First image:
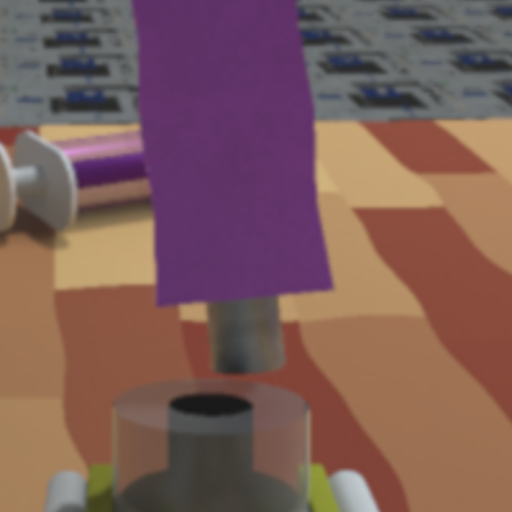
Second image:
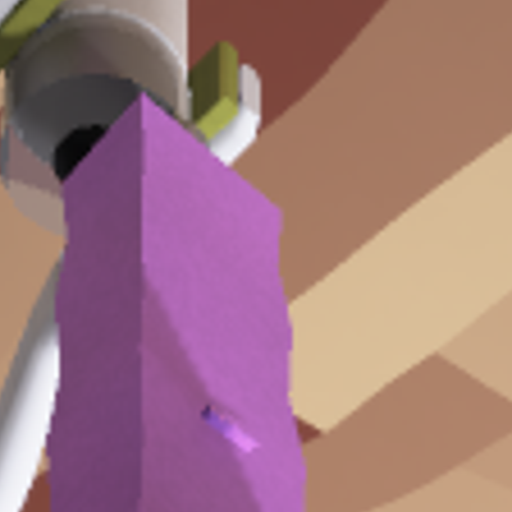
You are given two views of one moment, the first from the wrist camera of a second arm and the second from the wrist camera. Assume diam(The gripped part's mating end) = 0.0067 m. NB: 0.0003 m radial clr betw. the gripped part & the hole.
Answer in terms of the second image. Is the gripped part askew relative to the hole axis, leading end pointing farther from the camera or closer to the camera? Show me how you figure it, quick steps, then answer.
If it were straight, the gripped part would be seen about 38° from end-on
It's seen about 30° from end-on
Its back end leans 38 - 30 = 8° closer to the camera, so its leading end points farther from the camera
Final answer: Farther
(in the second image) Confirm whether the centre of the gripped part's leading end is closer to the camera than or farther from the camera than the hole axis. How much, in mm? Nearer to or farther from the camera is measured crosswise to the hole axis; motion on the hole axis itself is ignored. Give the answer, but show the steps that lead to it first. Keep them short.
The second image: leading end at (170, 153), hole at (93, 162)
The first image: leading end at (248, 368), hole at (210, 404)
Let g be the gap along the axis, d the offset away from the second image's camera, and s the offset to the right in the second image
s ≈ 6.7 mm
In the second image it looks -0.8 mm out along the axis: 0.62 g + 0.78 d - 0.03 s = -0.8
In the first image it looks 3.2 mm out along the axis: 0.96 g - 0.19 d + 0.19 s = 3.2
Solving: g = 1.6 mm, d = -2.0 mm
Final answer: Closer, 2.0 mm
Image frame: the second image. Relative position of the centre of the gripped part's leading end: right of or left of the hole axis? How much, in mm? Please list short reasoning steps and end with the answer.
Leading end at (170, 153), hole at (93, 162)
Gap along the axis ≈ 1.6 mm
Pushed straight in, it lands at (170, 141)
Its miss has a component of 77.0 px right
Scale that way ≈ 11.42 px/mm
Offset = 77.0 / 11.42 = 6.7 mm
Final answer: Right, 6.7 mm
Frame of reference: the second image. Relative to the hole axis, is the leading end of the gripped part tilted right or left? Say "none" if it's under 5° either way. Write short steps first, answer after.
Leading end at (170, 153)
30 mm back along its center line: (174, 377)
If it were straight, that would be at (172, 420)
The difference has a component of 0.1 px right
At about 13.26 px/mm, that's 0.1 / 13.26 = 0.0 mm
Its back end leans asin(0.0 / 30) = 0° that way
Final answer: none
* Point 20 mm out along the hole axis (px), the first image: (210, 172)
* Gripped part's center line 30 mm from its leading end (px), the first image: (215, 39)
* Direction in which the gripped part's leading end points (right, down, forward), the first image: [0.09, 0.99, -0.13]
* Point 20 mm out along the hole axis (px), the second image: (88, 329)
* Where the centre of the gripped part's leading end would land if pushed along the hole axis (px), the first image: (248, 385)
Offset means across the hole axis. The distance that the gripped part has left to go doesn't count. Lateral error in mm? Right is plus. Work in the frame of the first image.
3.4 mm
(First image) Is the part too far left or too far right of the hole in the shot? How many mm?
Right, 3.4 mm
